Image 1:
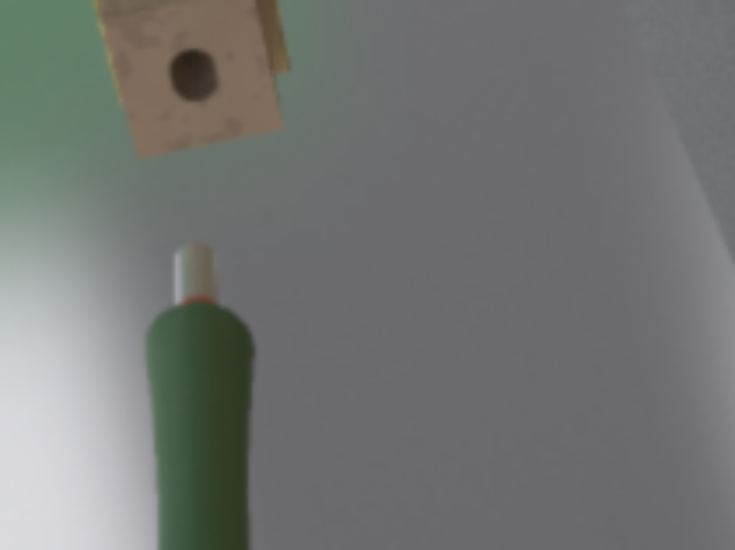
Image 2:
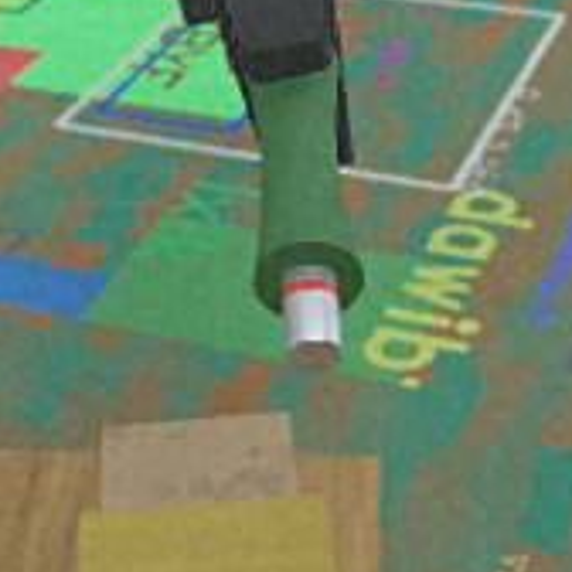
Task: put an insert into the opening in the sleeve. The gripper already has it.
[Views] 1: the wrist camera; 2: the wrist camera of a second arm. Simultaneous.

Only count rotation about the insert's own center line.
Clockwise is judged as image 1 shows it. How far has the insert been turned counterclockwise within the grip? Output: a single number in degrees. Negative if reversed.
8
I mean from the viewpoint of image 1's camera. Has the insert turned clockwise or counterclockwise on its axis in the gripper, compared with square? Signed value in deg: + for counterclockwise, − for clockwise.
8
